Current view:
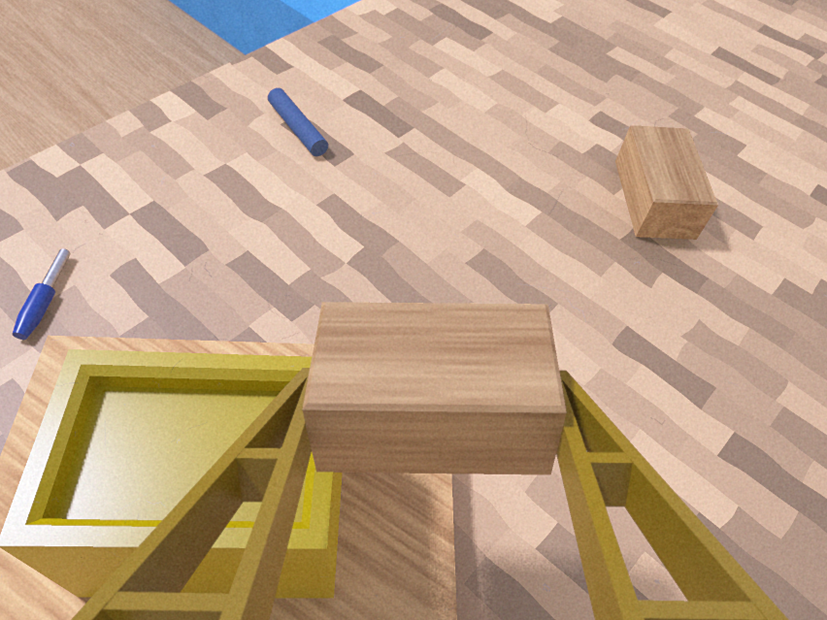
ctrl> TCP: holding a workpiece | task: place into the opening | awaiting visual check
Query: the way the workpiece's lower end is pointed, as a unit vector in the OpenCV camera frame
[0.00, 0.72, 0.69]
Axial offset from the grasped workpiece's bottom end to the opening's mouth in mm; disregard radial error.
13 mm
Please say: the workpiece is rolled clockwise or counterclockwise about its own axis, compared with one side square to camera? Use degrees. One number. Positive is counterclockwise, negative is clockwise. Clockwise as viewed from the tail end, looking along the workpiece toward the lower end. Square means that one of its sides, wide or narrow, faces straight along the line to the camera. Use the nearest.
0
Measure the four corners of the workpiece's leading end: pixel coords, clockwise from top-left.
x=336, y=372, x=532, y=374, x=545, y=473, x=322, y=470
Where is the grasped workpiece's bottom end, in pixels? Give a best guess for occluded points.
x=433, y=419
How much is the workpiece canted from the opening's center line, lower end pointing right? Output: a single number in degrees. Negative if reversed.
3
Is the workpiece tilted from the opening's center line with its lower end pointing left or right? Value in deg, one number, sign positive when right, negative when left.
3
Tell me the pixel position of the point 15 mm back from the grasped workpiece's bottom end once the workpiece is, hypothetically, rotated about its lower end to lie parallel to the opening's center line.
x=440, y=386
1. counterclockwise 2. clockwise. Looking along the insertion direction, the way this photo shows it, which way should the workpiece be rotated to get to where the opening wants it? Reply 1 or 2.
1
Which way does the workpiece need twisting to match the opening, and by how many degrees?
Counterclockwise, 2°
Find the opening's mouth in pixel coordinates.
x=187, y=441
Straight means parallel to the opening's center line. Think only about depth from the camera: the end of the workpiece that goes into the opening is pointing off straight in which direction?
Toward the camera
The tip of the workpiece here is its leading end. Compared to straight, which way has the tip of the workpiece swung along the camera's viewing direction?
Toward the camera
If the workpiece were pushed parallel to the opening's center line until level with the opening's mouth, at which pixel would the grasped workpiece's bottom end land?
x=428, y=443
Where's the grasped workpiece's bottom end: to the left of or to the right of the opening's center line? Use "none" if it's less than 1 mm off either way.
right
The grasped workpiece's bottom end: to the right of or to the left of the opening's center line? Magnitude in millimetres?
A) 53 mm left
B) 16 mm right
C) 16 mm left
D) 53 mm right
D
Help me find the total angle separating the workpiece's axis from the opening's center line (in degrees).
10
